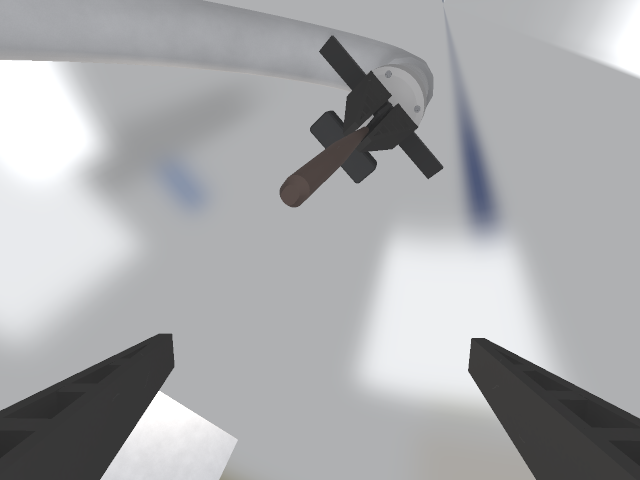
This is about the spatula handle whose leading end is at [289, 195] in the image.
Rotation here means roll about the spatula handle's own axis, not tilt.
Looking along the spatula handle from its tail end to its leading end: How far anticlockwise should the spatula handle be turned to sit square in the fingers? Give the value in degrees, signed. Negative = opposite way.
7
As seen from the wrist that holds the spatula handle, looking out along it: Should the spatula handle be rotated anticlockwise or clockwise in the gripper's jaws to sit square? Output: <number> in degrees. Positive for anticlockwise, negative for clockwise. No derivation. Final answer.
7
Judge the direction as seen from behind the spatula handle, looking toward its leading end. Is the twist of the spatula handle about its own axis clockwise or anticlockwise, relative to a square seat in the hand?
Clockwise
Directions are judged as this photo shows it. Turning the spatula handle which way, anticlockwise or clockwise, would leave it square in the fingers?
Clockwise
